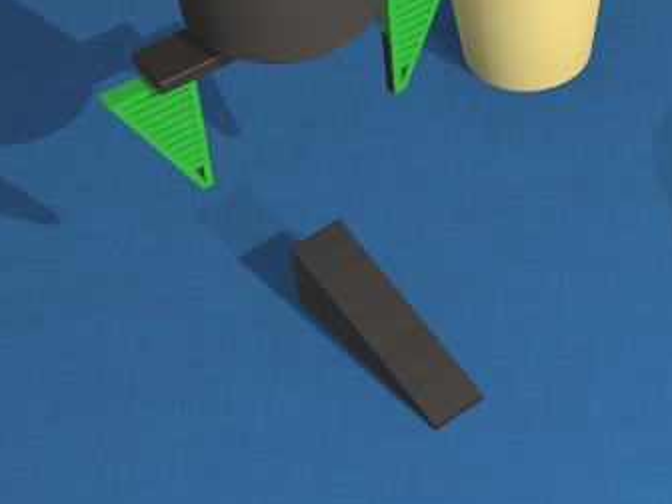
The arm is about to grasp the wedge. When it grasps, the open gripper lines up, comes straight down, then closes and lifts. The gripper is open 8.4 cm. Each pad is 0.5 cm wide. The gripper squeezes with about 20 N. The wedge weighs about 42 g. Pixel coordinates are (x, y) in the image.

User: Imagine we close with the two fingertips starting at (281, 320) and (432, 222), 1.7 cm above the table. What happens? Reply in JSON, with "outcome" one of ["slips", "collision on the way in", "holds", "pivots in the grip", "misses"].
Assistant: {"outcome": "holds"}
